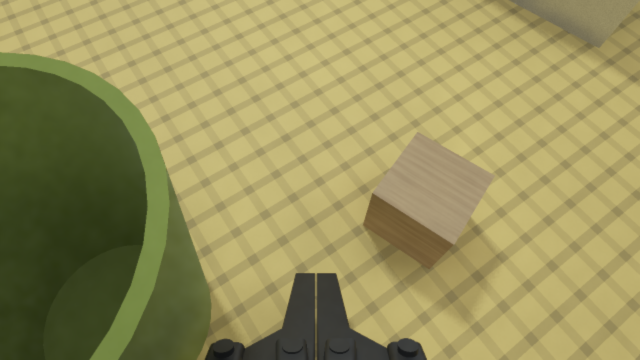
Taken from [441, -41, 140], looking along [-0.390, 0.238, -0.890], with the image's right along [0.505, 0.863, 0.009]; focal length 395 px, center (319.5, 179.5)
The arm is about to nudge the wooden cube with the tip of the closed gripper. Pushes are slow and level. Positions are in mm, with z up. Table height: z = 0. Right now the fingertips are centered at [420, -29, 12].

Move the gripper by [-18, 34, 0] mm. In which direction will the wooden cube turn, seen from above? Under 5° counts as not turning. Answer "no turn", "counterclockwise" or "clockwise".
clockwise

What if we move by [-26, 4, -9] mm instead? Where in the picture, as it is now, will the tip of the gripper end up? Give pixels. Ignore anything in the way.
[290, 233]
